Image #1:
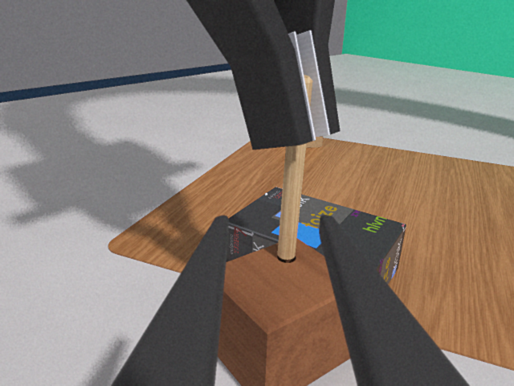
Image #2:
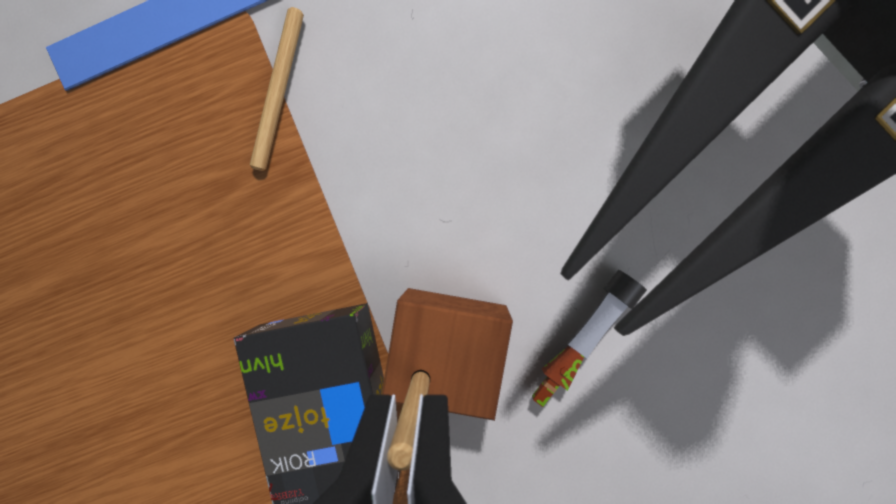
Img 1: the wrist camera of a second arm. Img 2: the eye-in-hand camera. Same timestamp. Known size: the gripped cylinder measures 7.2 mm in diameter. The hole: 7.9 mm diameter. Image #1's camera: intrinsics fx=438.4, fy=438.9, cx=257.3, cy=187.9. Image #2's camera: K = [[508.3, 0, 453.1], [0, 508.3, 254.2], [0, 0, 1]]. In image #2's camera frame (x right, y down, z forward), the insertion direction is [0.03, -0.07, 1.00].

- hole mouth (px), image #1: [286, 257]
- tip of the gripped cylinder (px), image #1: [286, 256]
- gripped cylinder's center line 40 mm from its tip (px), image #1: [293, 168]
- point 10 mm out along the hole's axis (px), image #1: [287, 236]
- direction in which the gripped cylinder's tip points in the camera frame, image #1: [-0.04, 0.88, 0.47]
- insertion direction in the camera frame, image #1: [-0.03, 0.91, 0.42]
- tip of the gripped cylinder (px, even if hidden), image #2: [420, 380]
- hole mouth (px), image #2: [420, 379]
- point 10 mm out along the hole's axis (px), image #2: [418, 387]
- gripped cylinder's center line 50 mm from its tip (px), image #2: [409, 425]
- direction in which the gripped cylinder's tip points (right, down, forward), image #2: [0.00, -0.02, 1.00]
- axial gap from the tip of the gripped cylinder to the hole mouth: 0.3 mm
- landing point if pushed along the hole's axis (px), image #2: [420, 380]
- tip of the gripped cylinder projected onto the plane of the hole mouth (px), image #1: [286, 257]
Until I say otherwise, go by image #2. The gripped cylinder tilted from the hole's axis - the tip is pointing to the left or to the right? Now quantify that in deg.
left, 1°
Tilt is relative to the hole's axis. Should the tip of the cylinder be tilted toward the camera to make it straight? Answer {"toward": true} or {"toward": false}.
{"toward": true}
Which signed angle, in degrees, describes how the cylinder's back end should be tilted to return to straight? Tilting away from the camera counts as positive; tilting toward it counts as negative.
+3°
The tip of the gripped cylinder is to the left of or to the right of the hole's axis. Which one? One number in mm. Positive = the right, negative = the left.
0.1
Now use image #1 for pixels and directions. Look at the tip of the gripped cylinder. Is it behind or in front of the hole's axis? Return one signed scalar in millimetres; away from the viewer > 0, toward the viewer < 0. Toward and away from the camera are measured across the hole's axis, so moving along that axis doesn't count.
0.2
